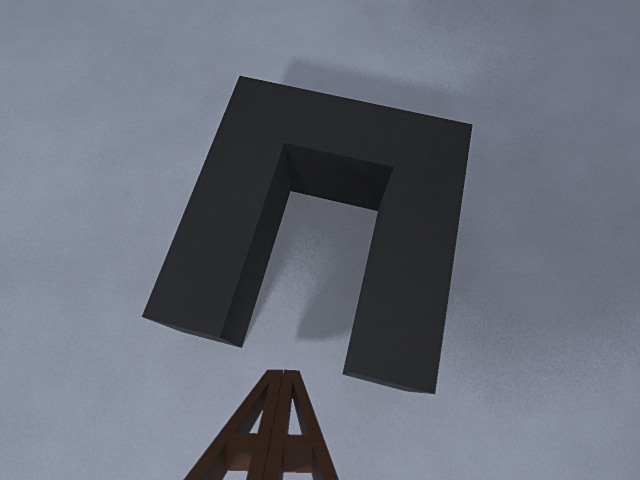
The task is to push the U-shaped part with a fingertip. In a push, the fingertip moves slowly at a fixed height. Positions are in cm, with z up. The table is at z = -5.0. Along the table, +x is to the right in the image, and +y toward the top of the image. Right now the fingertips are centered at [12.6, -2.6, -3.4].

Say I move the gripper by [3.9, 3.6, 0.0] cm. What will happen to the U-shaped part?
It slides, and turns counterclockwise by about 25° (seen from above).
